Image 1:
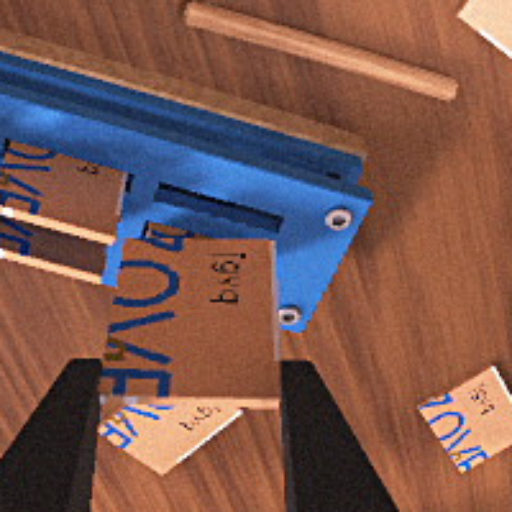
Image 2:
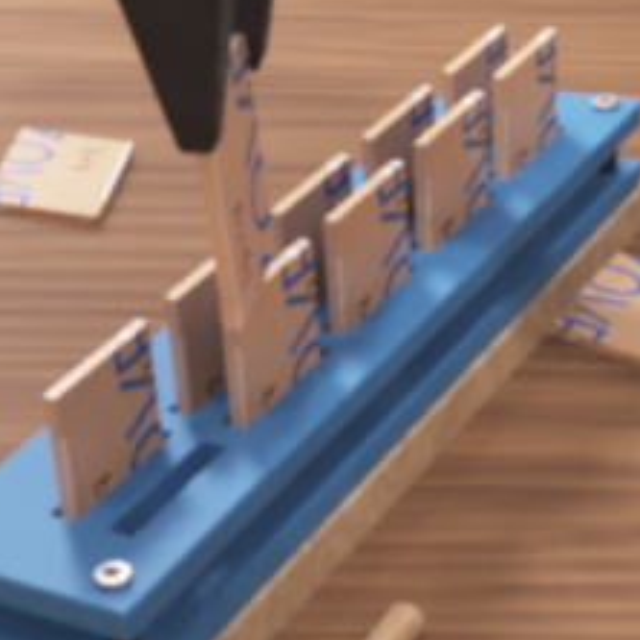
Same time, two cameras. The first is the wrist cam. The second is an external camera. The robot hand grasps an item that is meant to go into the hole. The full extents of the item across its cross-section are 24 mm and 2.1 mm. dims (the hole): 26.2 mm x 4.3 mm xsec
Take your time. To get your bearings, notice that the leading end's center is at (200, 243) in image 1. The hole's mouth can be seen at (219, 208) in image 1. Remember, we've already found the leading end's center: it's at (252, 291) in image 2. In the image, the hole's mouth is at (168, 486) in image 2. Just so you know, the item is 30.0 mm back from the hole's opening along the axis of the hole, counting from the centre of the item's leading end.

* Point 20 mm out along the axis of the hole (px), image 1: (219, 272)
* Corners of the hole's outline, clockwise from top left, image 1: (159, 182), (284, 217), (276, 233), (153, 200)
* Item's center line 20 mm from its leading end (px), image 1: (193, 335)
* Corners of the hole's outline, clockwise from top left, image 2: (106, 529), (203, 439), (227, 445), (131, 536)
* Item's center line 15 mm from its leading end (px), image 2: (235, 189)
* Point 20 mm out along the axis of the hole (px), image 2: (153, 365)
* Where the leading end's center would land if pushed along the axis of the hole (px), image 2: (269, 478)
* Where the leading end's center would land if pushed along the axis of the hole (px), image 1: (203, 147)
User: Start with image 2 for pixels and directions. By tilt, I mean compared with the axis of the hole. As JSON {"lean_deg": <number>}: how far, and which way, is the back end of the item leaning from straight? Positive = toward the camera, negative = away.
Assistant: {"lean_deg": -2}
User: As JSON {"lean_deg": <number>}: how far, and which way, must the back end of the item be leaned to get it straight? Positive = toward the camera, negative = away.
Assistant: {"lean_deg": 2}
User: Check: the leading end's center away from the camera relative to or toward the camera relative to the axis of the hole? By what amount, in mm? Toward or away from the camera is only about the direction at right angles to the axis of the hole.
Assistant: 0.9 mm toward
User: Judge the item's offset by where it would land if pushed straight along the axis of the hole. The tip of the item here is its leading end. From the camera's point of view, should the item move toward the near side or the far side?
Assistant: Toward the far side.
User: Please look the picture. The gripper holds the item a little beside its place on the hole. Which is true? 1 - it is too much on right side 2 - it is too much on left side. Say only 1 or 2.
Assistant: 1
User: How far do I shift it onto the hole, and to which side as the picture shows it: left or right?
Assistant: 14.5 mm to the left
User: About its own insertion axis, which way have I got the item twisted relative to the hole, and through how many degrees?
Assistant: Counterclockwise, through 18 degrees.
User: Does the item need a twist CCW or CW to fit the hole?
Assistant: It needs an 18° twist CW.
